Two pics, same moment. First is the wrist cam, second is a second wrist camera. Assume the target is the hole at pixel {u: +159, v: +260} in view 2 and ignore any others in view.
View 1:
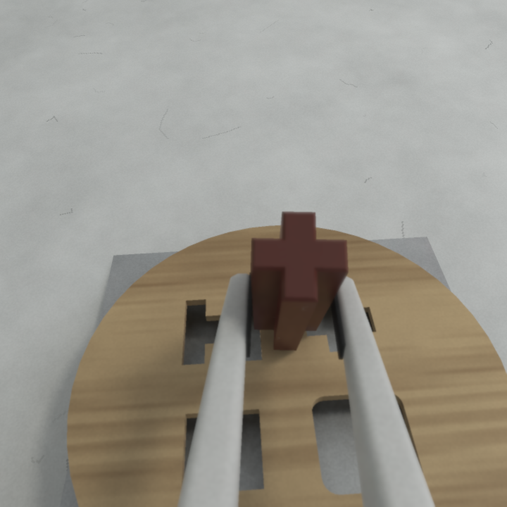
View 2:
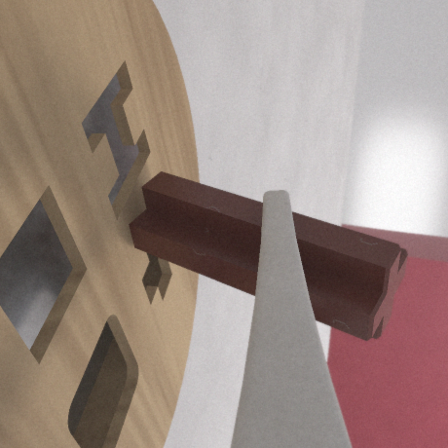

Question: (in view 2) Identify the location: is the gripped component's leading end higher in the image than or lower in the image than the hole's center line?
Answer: Higher
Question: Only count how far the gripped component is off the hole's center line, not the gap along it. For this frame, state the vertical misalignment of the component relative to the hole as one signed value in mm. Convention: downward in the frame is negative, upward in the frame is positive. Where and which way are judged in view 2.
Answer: +12.3 mm
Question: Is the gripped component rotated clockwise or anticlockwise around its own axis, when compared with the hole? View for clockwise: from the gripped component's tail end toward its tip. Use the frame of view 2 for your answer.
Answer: Clockwise
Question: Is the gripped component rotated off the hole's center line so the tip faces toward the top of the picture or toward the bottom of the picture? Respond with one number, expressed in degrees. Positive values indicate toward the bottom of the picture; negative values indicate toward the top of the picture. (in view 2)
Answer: -15.0
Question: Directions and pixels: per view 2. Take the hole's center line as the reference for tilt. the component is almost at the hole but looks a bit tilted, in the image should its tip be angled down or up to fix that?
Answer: its tip should be angled down.
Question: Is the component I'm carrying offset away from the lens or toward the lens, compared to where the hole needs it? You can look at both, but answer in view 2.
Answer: It's offset toward the lens.
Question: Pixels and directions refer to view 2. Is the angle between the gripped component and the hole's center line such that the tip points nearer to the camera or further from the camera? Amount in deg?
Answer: Further, 15.3°
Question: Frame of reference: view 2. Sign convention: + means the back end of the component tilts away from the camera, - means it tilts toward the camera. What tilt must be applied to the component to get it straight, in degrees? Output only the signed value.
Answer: +15.3
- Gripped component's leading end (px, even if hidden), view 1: (284, 319)
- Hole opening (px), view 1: (339, 321)
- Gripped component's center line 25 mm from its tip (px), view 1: (289, 298)
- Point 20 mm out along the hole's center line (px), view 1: (346, 283)
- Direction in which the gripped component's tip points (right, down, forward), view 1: [0.01, 0.36, 0.93]
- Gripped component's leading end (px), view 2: (156, 211)
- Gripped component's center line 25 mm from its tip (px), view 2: (243, 242)
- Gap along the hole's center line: 0.36 cm
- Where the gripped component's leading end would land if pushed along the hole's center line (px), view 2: (142, 211)
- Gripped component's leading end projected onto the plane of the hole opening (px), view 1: (284, 326)
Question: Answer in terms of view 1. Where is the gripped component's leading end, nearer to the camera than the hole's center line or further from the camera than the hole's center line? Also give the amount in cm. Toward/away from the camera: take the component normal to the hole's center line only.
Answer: Nearer, 0.47 cm
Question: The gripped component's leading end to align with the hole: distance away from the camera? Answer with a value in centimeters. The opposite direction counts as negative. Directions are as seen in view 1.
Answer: 0.47
